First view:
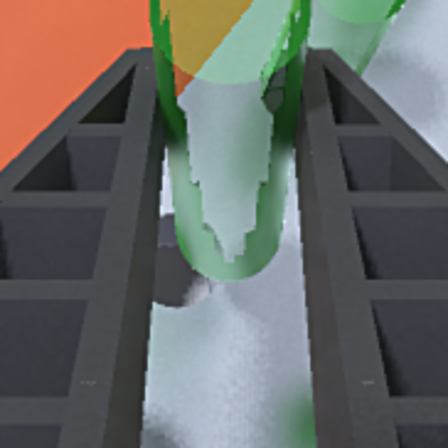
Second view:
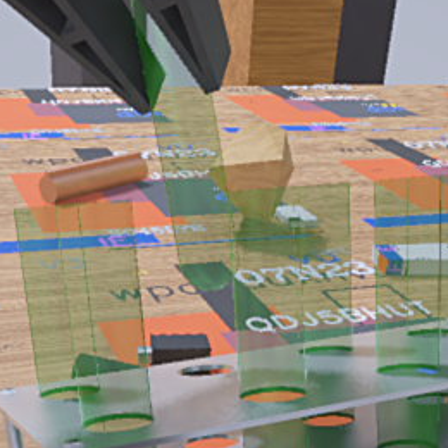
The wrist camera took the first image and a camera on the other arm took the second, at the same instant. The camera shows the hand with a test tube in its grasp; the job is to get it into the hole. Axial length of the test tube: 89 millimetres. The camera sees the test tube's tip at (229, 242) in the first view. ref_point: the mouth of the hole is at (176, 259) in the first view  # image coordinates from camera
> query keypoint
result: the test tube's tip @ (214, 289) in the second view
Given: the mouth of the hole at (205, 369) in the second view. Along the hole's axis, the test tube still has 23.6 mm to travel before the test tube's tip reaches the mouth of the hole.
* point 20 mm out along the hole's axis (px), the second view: (200, 301)
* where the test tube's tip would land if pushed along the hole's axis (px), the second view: (220, 372)
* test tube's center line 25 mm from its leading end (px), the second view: (198, 197)
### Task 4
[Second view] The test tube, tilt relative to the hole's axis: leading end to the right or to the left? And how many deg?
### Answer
6° right
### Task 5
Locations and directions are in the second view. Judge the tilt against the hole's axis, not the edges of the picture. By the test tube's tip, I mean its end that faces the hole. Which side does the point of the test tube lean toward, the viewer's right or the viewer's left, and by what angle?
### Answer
The viewer's right, 6°
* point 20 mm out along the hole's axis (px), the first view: (187, 229)
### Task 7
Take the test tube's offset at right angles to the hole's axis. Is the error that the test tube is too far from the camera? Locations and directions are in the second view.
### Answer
No
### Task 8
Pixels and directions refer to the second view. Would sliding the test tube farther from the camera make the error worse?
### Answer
No
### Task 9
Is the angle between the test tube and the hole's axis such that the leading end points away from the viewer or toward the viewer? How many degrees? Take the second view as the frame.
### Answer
4° toward
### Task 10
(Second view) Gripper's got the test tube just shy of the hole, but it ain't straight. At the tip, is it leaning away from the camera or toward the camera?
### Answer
Toward
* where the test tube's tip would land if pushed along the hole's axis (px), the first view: (212, 275)
